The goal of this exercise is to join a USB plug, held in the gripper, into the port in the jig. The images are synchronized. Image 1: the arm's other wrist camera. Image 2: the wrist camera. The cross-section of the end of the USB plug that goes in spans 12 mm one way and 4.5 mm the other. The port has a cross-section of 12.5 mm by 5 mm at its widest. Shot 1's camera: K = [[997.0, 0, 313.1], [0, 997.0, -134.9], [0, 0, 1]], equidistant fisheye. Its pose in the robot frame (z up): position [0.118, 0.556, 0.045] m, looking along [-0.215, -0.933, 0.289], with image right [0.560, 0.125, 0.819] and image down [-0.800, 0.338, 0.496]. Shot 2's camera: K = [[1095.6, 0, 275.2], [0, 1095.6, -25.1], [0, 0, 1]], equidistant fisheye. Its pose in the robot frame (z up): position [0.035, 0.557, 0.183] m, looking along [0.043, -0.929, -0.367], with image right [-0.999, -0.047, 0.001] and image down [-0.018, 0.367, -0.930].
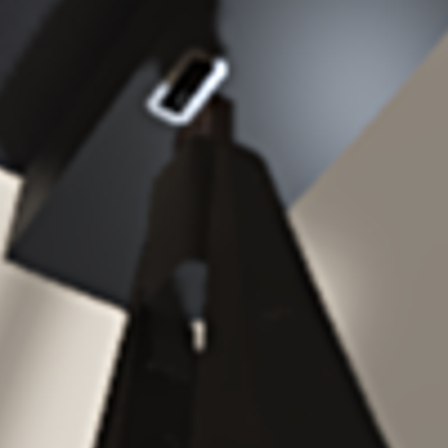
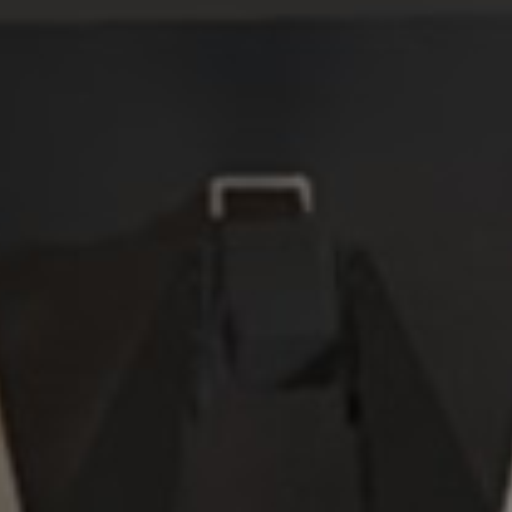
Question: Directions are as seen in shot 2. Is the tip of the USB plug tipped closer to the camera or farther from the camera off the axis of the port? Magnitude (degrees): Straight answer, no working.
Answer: 0°
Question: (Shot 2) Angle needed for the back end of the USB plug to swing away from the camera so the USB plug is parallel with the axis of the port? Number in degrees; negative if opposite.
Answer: 0
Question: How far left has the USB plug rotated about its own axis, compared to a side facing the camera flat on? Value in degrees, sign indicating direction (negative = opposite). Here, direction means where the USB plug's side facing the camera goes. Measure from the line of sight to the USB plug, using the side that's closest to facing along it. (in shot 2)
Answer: -7
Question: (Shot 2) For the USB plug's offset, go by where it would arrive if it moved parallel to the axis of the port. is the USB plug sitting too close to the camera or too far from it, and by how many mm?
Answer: too close to the camera, 3.4 mm
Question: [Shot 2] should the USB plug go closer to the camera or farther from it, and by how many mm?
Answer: farther from the camera, 3.4 mm
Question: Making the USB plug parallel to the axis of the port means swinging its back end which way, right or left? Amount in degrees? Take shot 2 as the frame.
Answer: left, 3°
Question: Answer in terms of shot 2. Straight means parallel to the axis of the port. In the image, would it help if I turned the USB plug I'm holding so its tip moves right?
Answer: Yes
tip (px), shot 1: x=204, y=118
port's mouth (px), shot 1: x=186, y=87
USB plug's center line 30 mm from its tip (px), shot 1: x=195, y=262
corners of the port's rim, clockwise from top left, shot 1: x=193, y=53, x=220, y=67, x=180, y=118, x=154, y=105
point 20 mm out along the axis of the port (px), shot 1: x=182, y=168
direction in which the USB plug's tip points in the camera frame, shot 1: [-0.04, -0.45, 0.89]
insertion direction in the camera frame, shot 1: [-0.07, -0.41, 0.91]
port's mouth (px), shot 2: x=260, y=197
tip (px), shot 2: x=260, y=201
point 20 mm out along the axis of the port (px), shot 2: x=265, y=277
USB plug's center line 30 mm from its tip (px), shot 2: x=282, y=333
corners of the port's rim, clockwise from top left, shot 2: x=218, y=184, x=301, y=183, x=301, y=210, x=219, y=212
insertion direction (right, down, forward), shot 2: [-0.04, -0.37, 0.93]
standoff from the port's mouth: 6.1 mm
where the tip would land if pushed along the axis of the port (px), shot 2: x=258, y=179
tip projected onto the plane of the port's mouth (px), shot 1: x=205, y=95
